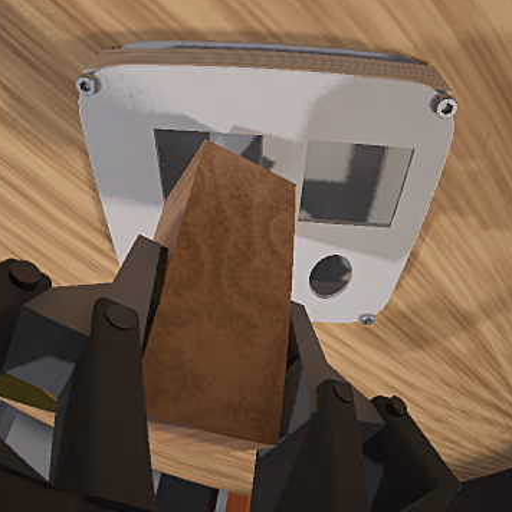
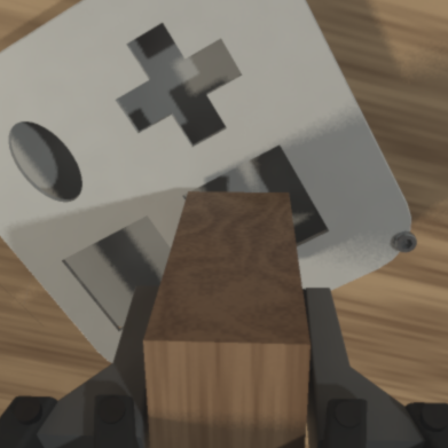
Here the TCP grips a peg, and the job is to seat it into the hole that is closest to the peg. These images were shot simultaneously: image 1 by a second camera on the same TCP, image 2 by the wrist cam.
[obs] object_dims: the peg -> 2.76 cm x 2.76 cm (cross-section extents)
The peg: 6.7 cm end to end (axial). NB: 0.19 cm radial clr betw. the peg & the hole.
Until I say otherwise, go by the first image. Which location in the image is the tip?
(227, 192)
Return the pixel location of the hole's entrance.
(209, 176)
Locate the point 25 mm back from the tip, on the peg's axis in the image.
(213, 264)
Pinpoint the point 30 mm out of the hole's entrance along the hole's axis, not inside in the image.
(187, 250)
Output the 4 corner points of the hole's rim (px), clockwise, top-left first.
(153, 128), (263, 135), (259, 218), (164, 209)
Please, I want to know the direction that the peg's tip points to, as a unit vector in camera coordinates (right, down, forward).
[0.17, -0.66, 0.73]
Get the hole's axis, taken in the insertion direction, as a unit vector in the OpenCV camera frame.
[0.18, -0.59, 0.78]
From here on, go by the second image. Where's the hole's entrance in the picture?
(256, 213)
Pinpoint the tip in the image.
(238, 237)
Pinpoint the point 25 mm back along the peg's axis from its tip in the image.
(235, 283)
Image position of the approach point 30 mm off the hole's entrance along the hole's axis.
(262, 271)
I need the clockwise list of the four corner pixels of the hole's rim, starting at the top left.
(182, 195), (279, 144), (329, 231), (236, 276)
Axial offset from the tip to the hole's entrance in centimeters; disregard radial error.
0.73 cm
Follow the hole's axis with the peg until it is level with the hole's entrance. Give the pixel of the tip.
(237, 225)
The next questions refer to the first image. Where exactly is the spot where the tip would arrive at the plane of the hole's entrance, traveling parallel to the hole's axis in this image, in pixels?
(231, 176)
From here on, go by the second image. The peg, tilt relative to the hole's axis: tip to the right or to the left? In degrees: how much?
2 degrees right
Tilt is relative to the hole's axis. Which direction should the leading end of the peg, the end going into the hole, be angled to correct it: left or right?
left
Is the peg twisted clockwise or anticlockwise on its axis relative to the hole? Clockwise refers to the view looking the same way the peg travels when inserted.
Clockwise
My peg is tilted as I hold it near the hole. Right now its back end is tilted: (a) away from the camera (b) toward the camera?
b
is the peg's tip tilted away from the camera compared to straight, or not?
yes
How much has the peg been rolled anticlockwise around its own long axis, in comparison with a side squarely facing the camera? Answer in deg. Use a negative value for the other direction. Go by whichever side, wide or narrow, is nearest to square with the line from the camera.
3
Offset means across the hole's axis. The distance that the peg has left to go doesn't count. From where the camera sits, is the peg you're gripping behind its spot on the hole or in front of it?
Behind
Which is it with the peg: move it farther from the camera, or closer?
Move it closer to the camera, 3.4 mm.
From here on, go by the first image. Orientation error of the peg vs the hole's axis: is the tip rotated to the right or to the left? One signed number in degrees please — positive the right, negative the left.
-2
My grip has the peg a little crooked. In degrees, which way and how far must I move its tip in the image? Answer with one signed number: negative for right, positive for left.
-2°
